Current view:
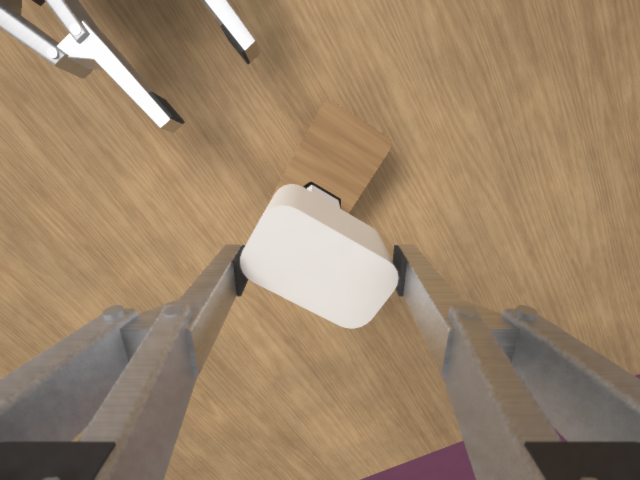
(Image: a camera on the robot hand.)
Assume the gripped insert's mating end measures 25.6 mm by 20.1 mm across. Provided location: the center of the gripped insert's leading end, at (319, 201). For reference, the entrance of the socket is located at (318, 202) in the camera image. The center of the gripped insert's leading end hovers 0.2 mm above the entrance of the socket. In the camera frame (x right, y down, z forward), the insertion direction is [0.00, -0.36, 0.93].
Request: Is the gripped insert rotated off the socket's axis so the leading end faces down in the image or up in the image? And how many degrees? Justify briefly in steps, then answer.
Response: Leading end at (319, 201)
50 mm back along its center line: (319, 224)
If it were straight, that would be at (319, 224)
The difference has a component of 0.0 px up in the image
At about 1.74 px/mm, that's 0.0 / 1.74 = 0.0 mm
Its tail end leans asin(0.0 / 50) = 0° that way
=> 0°
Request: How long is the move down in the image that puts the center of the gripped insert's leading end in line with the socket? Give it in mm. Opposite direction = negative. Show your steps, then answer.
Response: Leading end at (319, 201), socket at (318, 202)
Gap along the axis ≈ 0.2 mm
Pushed straight in, it lands at (319, 201)
Its miss has a component of 1.2 px up in the image
Scale that way ≈ 1.41 px/mm
Offset = 1.2 / 1.41 = 0.9 mm
=> 0.9
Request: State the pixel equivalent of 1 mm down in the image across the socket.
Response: 1.4
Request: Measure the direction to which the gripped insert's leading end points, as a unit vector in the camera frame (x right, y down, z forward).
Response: [0.00, -0.36, 0.93]
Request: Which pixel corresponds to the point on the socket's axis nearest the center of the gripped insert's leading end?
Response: (318, 202)
